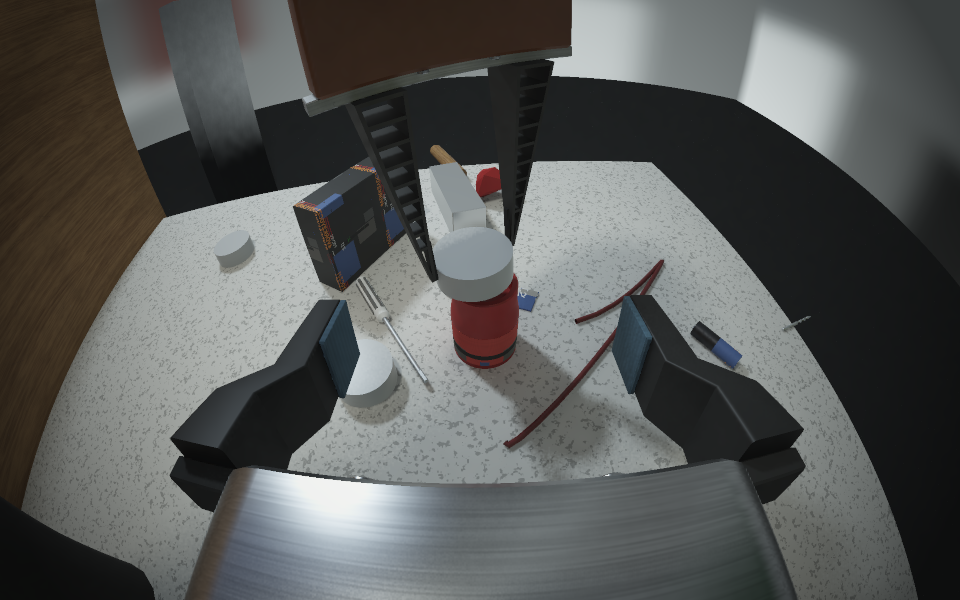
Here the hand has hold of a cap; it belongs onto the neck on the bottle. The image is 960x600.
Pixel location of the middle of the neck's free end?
(484, 281)
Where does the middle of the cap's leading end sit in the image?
(474, 273)
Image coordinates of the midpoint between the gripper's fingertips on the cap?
(473, 261)
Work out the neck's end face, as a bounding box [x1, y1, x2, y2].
[452, 261, 517, 305]
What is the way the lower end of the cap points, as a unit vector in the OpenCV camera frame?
[0.07, 0.67, 0.74]
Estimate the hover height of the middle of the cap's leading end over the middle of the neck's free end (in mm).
11.5 mm
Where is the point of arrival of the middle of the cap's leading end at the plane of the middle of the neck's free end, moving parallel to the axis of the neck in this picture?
(474, 286)
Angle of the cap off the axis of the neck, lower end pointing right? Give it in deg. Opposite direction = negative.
4
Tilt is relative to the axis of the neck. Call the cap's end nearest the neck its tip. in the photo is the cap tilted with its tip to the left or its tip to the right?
right
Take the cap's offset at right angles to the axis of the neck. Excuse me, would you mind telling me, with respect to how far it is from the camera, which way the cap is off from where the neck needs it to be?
Too near the camera
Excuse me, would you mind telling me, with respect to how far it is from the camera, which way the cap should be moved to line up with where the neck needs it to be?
Farther from the camera
